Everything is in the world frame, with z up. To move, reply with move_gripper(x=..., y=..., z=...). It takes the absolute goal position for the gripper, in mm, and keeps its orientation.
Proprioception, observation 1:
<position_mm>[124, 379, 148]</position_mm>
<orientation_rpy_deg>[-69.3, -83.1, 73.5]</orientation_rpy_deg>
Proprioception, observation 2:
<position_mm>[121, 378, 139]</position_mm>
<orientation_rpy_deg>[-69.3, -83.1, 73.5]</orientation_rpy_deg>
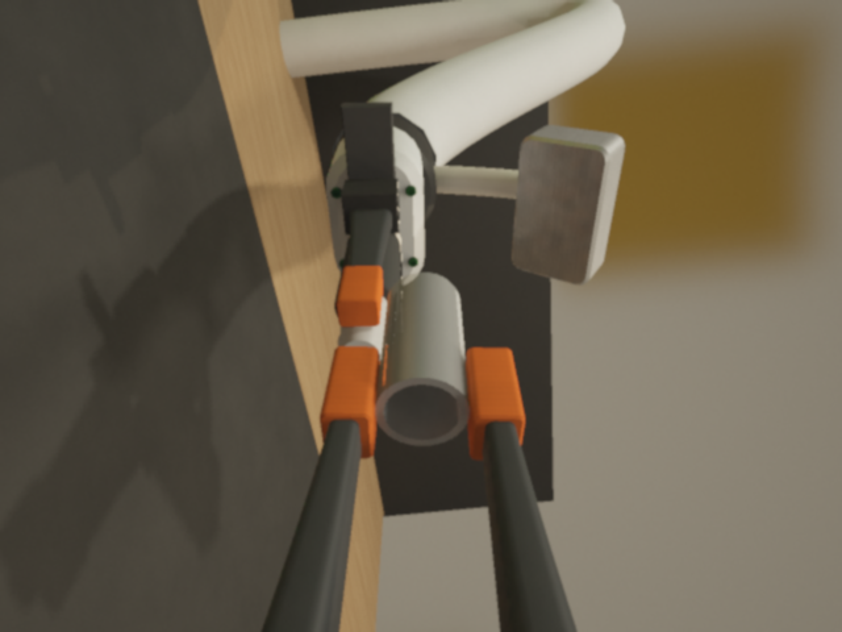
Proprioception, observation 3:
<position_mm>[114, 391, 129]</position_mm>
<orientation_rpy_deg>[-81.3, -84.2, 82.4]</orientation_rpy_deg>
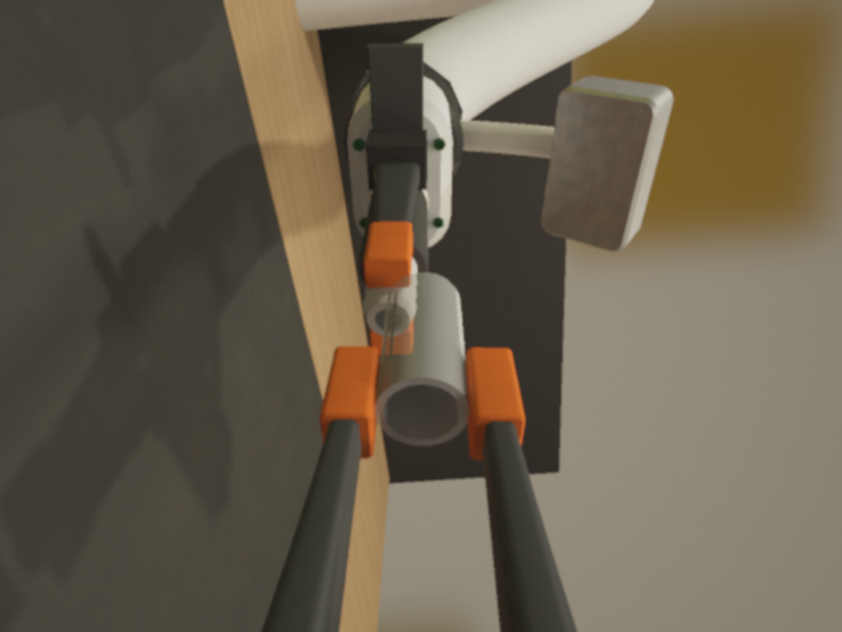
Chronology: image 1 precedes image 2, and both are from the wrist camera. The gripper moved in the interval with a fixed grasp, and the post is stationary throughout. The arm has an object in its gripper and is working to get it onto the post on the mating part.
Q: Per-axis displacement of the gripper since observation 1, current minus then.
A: [-10, 12, -19]
